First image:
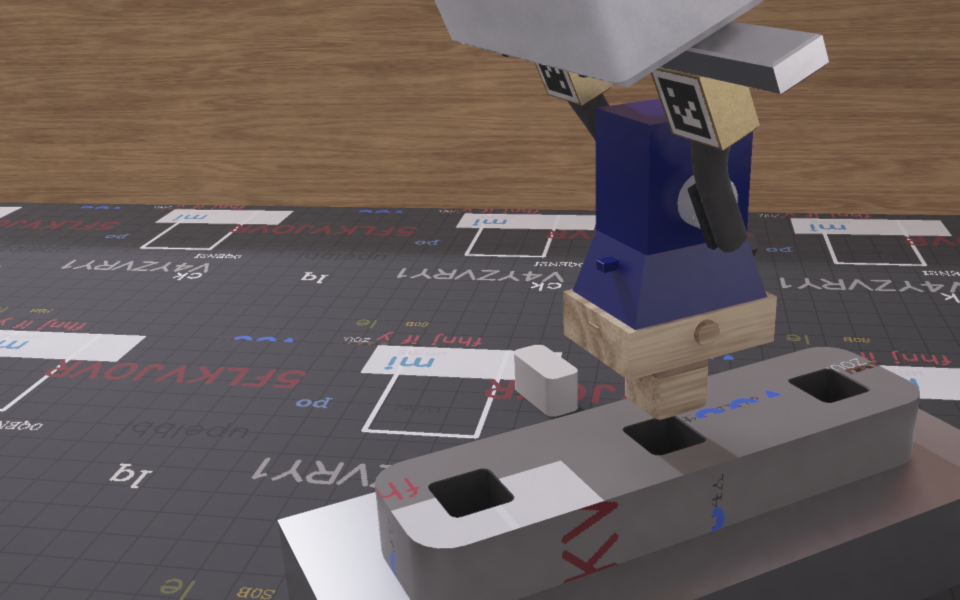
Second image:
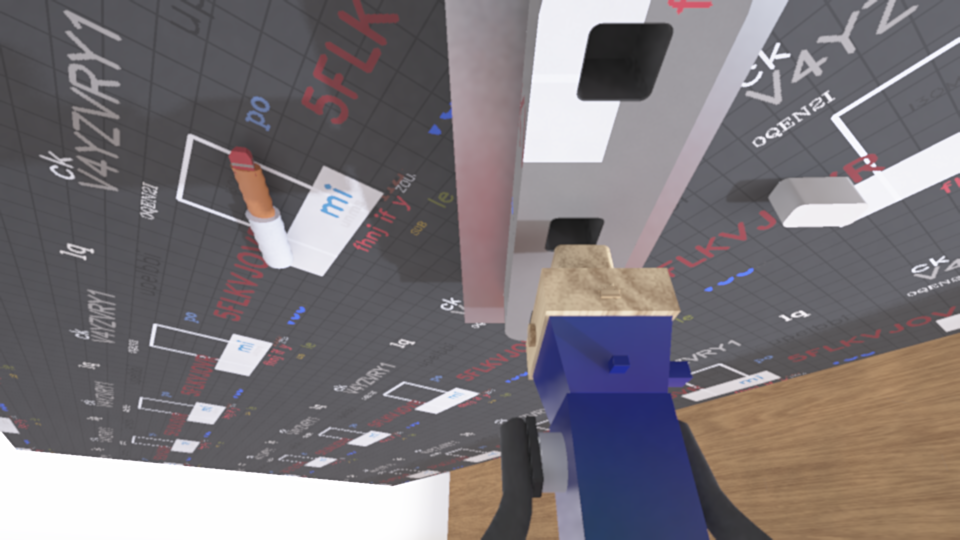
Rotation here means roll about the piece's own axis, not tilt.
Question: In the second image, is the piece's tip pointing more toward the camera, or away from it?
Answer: away
